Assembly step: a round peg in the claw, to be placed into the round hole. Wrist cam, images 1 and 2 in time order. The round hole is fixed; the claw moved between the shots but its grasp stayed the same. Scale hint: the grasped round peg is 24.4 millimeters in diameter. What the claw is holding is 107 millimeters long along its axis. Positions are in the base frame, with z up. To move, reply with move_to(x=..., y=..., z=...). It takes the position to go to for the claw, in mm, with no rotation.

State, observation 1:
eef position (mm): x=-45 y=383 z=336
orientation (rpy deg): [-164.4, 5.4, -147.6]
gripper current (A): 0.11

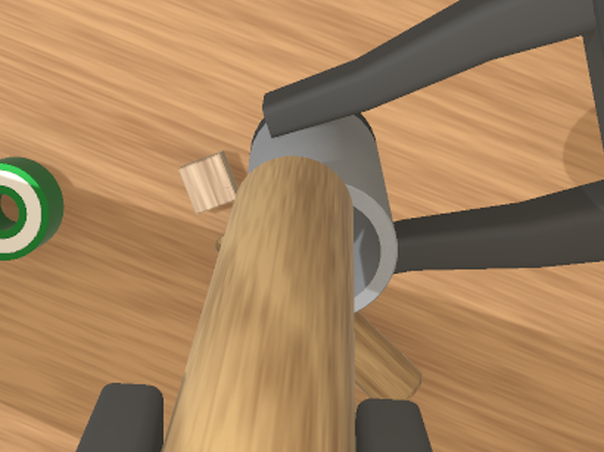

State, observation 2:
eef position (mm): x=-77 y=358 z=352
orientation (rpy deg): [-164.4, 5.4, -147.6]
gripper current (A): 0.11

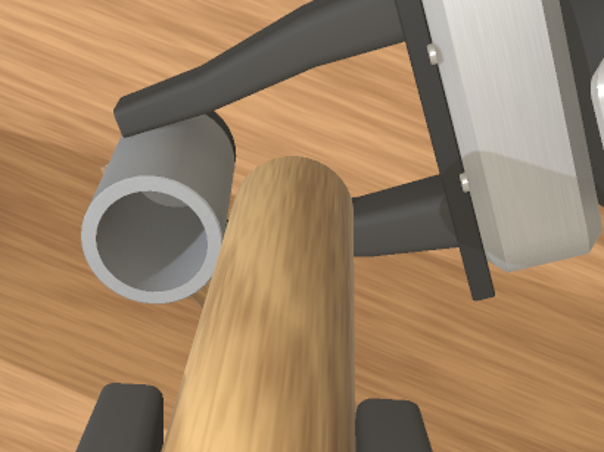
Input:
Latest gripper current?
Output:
0.11 A
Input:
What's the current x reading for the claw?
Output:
-77 mm
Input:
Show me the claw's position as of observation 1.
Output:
x=-45 y=383 z=336
